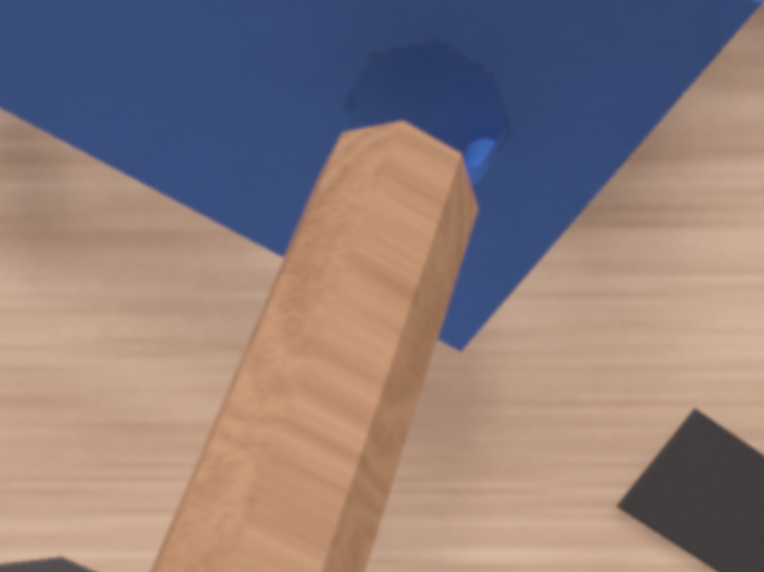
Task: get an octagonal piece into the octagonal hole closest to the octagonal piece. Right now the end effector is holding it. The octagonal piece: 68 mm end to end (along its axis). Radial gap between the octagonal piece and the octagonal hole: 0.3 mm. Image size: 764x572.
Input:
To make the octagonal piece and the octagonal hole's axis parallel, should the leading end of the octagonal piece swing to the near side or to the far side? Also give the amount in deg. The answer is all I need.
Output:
0 deg
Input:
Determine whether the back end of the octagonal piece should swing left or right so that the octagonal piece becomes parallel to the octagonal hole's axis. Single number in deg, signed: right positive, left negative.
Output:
0
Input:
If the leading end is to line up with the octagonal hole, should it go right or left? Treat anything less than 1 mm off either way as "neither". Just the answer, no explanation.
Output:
neither
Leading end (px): (396, 193)
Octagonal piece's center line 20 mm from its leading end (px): (333, 366)
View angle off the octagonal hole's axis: 37 deg
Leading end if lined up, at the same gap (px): (398, 194)
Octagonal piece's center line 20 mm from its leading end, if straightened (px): (333, 366)
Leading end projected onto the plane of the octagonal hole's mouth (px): (424, 119)
